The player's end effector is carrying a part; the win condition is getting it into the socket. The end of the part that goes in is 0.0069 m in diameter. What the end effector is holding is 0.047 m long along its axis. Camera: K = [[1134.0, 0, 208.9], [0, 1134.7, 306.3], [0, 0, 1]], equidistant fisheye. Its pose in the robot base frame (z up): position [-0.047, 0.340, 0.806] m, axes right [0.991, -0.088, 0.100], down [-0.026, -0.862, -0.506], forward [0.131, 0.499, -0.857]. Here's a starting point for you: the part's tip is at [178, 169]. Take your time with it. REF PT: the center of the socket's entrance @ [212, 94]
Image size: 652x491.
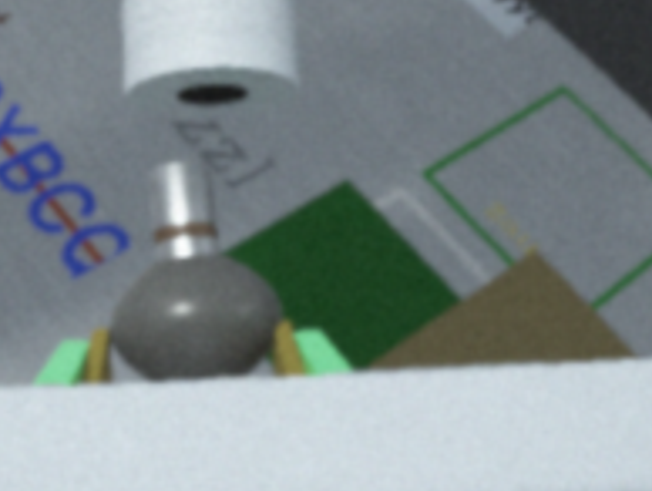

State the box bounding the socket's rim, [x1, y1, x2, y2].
[178, 84, 246, 104]

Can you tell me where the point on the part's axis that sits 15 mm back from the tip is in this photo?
[193, 303]

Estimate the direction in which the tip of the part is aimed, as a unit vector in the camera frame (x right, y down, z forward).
[-0.11, -0.98, 0.14]

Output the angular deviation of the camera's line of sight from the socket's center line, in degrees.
72 deg

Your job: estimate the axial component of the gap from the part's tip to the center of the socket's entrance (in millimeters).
8.8 mm

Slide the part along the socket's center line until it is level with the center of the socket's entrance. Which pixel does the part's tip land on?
[176, 93]

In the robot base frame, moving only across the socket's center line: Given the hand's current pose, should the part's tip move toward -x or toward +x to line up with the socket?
+x

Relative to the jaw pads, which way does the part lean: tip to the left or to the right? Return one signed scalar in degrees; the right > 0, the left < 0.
-4

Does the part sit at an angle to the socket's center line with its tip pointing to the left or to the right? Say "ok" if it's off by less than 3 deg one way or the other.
Left

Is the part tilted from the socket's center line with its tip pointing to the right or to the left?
Left

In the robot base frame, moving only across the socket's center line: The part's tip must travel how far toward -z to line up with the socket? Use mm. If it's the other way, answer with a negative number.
+0.6

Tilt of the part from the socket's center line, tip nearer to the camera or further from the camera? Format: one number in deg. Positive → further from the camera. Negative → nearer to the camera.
+1

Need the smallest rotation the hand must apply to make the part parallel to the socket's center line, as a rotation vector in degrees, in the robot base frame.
[2, 1, -3]

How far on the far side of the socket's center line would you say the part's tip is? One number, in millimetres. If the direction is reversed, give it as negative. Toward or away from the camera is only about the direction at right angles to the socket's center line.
-1.1

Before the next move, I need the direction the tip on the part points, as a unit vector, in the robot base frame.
[-0.06, 0.93, 0.37]
